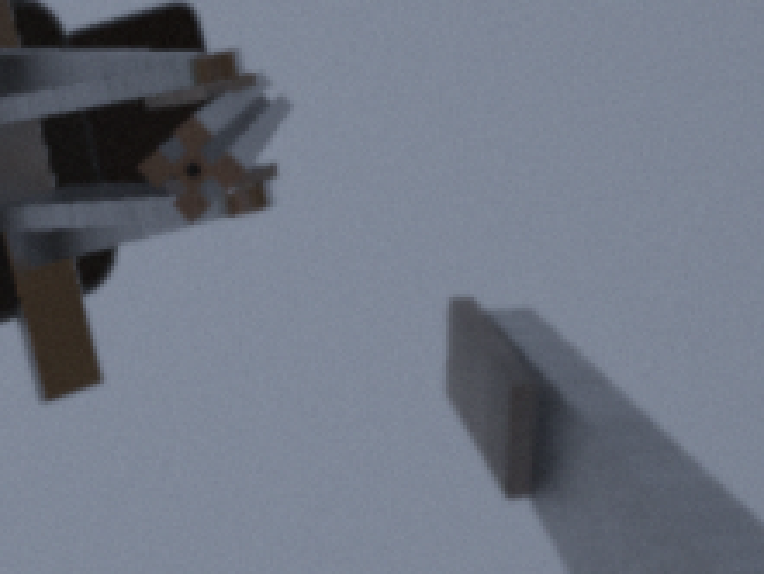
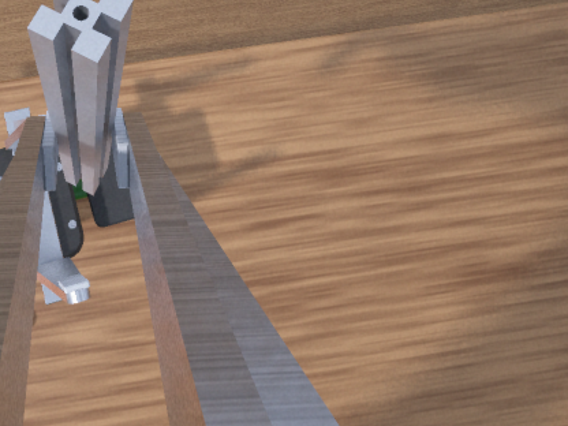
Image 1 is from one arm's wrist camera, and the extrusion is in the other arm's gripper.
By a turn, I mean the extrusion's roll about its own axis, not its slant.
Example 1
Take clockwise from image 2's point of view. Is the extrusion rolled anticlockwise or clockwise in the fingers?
clockwise
